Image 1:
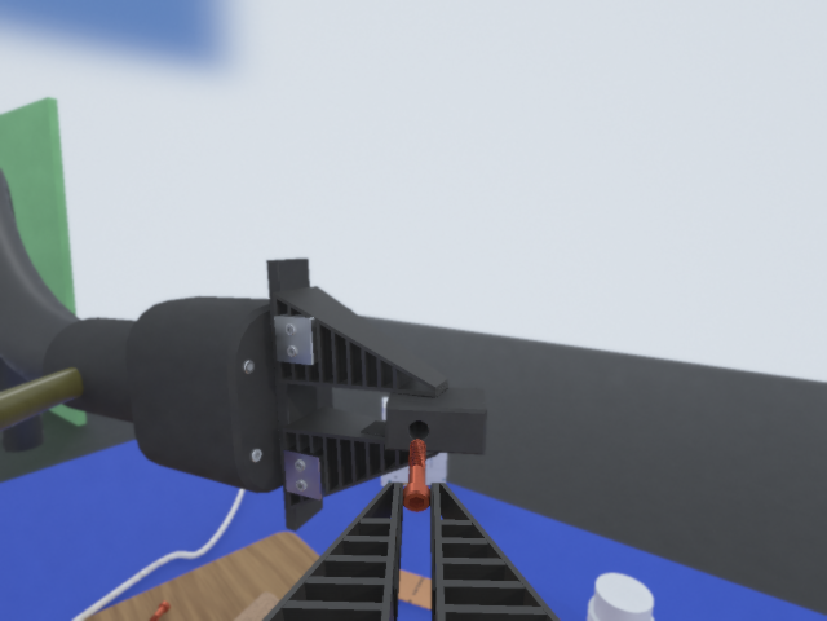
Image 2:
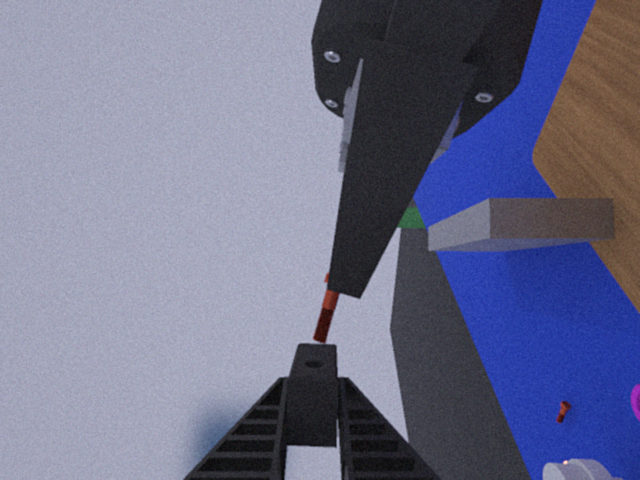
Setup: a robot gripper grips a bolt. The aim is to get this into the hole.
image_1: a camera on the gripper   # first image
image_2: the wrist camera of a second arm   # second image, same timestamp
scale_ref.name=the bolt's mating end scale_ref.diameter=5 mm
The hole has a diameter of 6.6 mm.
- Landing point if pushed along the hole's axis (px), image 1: (419, 434)
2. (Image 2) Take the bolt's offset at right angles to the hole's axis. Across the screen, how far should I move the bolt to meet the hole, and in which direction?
1.2 mm to the left
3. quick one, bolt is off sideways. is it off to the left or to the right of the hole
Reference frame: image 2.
to the right
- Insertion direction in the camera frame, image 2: [-0.02, 1.00, 0.06]
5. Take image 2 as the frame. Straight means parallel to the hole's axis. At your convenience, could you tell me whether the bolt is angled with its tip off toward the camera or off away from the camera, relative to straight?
Toward
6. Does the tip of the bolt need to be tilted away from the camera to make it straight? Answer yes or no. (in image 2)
yes
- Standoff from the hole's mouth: 7.8 mm
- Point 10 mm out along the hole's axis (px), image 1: (416, 444)
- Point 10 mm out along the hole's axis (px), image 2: (315, 334)
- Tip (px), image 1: (417, 445)
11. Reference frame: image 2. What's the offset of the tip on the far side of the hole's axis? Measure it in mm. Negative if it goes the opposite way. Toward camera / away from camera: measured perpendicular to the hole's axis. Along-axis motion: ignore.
0.3
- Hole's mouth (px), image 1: (418, 431)
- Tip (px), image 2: (319, 340)
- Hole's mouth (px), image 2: (315, 363)
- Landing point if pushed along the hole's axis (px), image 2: (318, 363)
